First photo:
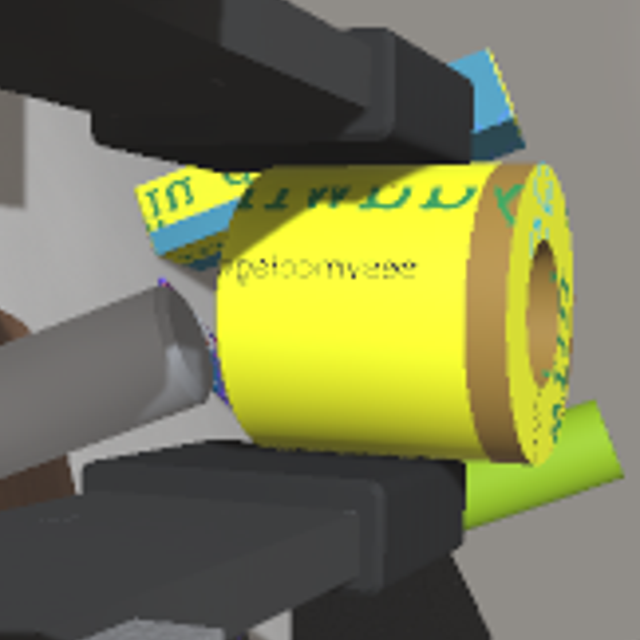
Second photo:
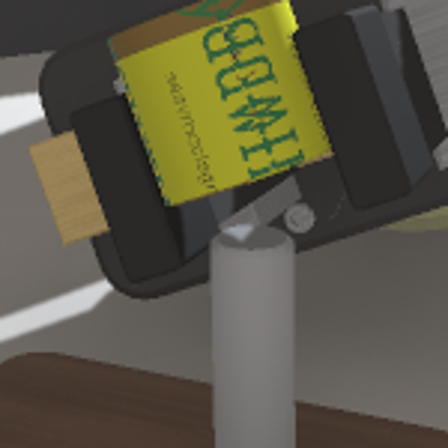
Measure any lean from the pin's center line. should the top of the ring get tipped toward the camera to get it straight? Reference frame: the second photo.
yes
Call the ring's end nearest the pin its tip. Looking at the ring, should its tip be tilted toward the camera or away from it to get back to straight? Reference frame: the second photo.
away
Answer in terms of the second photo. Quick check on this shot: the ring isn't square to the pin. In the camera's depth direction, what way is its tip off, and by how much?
Toward the camera, 15.3°
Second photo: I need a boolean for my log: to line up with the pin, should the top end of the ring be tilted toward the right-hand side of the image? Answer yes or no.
yes
